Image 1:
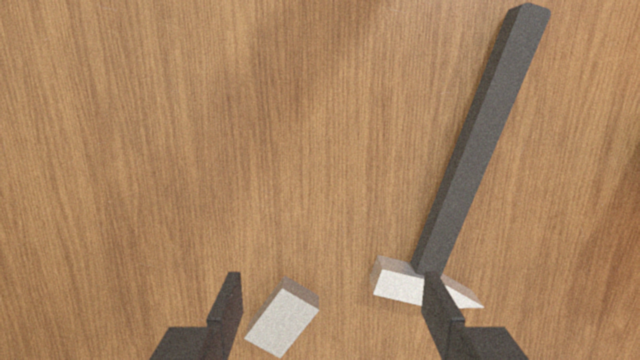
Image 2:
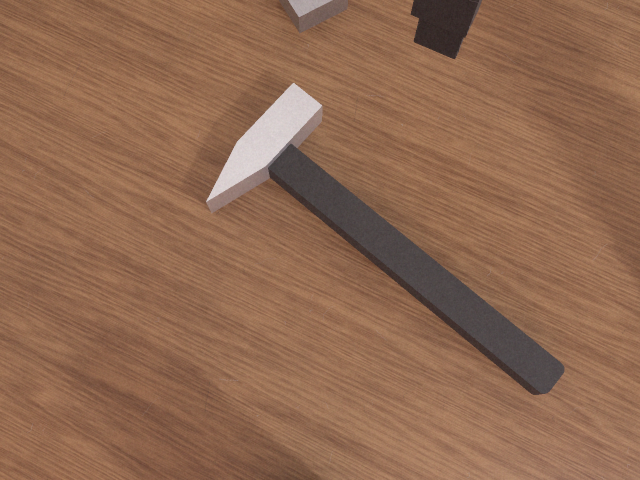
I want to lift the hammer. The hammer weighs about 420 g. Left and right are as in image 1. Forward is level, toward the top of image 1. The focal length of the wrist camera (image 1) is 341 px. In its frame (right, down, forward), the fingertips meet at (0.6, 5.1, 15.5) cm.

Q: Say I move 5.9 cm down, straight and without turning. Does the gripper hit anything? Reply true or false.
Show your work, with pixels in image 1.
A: Path of the gripper's tip: (332, 292) to (328, 235)
Height above the table: 14.1 cm to 8.2 cm
Nothing is in the way.
Answer: false

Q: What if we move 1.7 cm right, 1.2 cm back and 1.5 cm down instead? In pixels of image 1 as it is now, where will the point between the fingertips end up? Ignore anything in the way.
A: (365, 294)

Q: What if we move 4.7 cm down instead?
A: (329, 244)

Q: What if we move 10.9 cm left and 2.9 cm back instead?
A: (105, 344)

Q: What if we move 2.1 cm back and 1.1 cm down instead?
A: (331, 316)

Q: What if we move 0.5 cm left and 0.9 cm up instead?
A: (322, 304)

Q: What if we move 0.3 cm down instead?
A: (332, 287)
